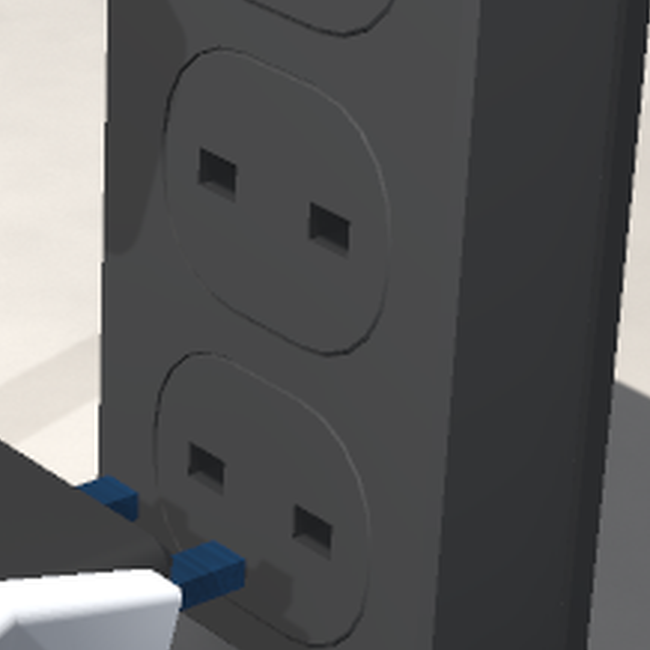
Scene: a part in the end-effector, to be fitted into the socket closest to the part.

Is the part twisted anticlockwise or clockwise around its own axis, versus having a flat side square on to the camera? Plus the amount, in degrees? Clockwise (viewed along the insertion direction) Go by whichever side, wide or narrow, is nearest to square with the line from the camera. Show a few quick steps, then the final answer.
Across its leading end, its midline runs from (178, 542) to (178, 515)
Square to the camera, that would run from (183, 543) to (173, 514)
So it's rolled about 35° clockwise
Answer: Clockwise, 35°
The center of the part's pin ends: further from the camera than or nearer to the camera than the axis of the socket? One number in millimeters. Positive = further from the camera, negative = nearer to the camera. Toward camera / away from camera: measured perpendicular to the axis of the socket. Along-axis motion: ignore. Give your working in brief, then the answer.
Leading end at (178, 528), socket at (258, 499)
Gap along the axis ≈ 13.2 mm
Pushed straight in, it lands at (258, 500)
Its miss has a component of 0.1 px nearer to the camera
Scale that way ≈ 4.38 px/mm
Offset = 0.1 / 4.38 = 0.0 mm
Answer: 0.0
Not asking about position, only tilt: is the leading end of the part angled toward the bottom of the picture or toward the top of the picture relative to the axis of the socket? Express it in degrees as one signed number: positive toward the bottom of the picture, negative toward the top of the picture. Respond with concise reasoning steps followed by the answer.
Leading end at (178, 528)
20 mm back along its center line: (49, 574)
If it were straight, that would be at (49, 574)
The difference has a component of 0.0 px toward the top of the picture
At about 8.04 px/mm, that's 0.0 / 8.04 = 0.0 mm
Its rear end leans asin(0.0 / 20) = 0° that way
Answer: 0
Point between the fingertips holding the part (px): (18, 586)
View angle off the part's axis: 57°
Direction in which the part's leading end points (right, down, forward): [0.68, -0.23, 0.69]
